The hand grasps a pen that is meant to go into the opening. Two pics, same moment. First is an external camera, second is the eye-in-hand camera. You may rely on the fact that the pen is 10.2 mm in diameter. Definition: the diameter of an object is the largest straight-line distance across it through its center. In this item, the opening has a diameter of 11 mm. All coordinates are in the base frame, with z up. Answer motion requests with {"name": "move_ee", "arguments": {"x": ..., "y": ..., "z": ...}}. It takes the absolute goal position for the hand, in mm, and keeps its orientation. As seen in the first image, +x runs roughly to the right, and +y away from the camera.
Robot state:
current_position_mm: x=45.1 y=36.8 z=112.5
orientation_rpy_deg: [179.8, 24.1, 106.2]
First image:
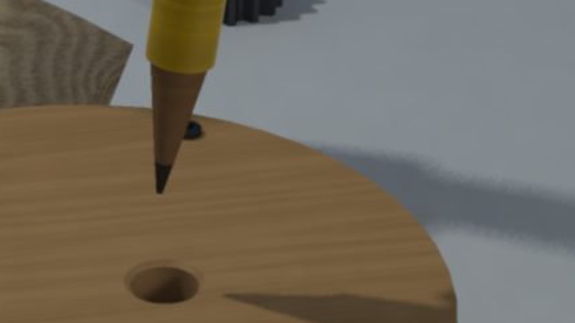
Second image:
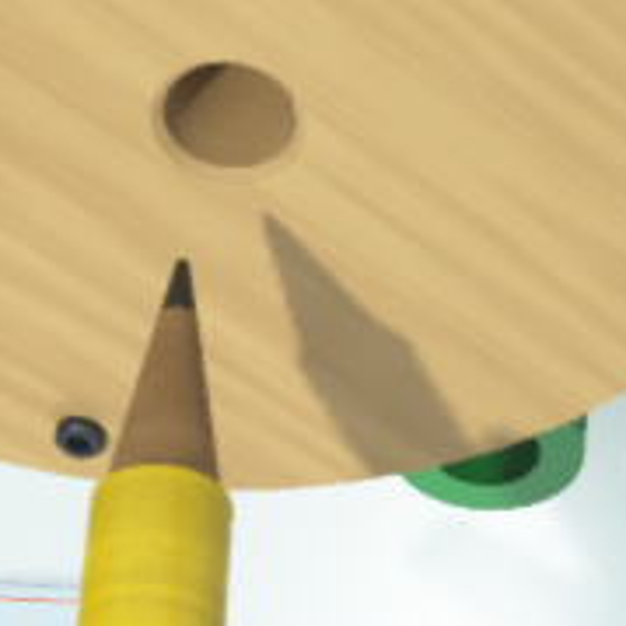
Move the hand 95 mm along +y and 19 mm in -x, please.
{"name": "move_ee", "arguments": {"x": 26.1, "y": 131.8, "z": 112.5}}
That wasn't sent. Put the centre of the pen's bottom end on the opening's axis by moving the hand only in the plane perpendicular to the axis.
{"name": "move_ee", "arguments": {"x": 46.1, "y": 37.1, "z": 112.5}}
